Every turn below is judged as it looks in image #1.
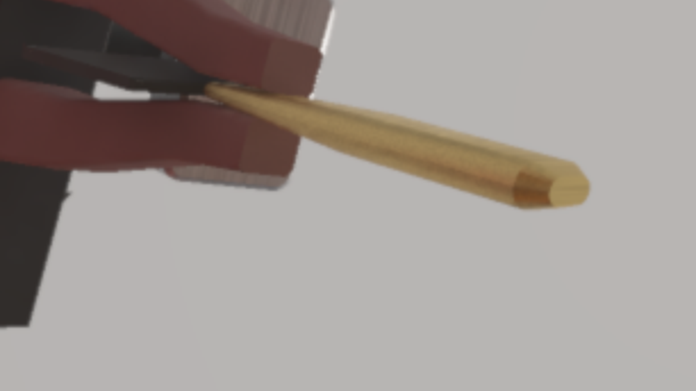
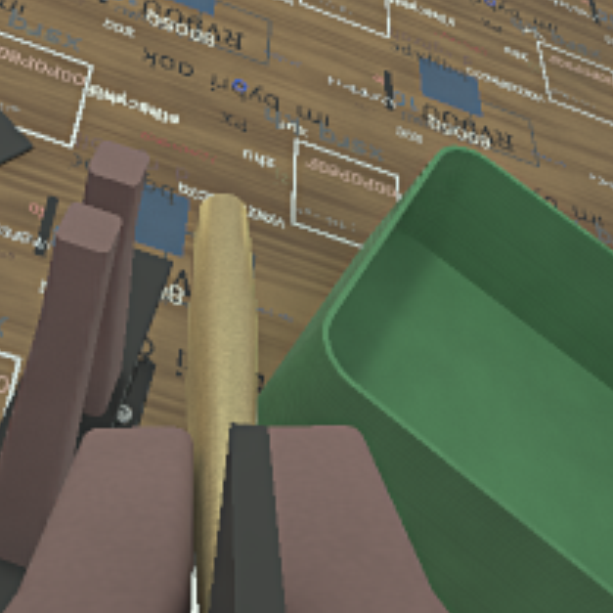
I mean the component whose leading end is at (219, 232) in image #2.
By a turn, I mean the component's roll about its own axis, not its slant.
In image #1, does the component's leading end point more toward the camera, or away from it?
Toward

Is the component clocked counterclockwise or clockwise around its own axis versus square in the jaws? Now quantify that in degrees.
Counterclockwise, 6.6°
